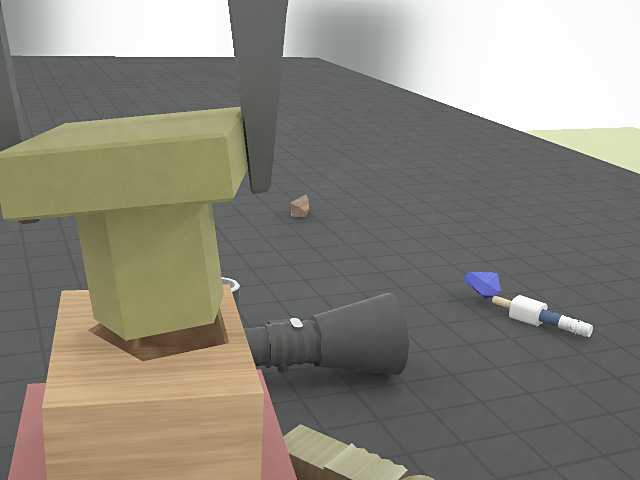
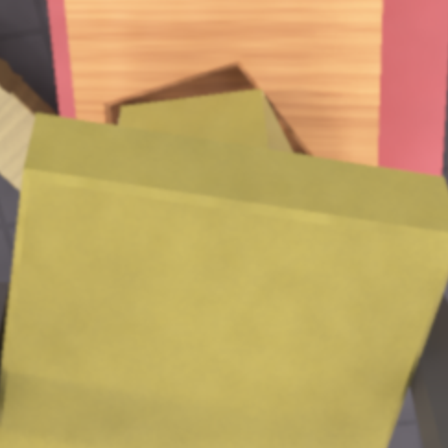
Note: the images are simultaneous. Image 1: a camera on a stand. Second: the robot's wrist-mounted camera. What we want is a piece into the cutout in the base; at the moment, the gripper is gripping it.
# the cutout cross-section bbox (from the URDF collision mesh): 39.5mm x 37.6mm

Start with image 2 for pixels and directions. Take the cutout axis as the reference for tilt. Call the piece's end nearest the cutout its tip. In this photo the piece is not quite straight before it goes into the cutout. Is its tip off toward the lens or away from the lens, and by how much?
Toward the lens, 3°

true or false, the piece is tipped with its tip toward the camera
true

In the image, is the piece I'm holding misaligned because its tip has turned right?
No

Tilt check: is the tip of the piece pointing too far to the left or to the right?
left

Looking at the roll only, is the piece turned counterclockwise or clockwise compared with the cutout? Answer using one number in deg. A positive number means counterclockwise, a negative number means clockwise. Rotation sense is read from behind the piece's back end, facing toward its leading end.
-13

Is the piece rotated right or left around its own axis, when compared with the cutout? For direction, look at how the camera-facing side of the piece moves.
right
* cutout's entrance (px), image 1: (164, 326)
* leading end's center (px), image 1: (162, 312)
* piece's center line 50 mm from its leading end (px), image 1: (136, 144)
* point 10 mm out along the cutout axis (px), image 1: (164, 295)
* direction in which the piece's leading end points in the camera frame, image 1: [0.09, 0.96, 0.27]
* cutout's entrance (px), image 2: (205, 170)
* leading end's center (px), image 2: (204, 181)
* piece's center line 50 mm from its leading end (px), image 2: (207, 356)
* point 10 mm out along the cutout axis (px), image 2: (198, 194)
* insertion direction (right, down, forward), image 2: [0.12, -0.48, 0.87]
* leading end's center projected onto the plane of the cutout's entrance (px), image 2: (207, 170)
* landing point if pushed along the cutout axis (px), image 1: (163, 326)

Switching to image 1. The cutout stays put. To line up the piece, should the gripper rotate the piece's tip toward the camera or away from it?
Rotate the tip 5° away from the camera.

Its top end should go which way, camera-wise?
Toward the camera.
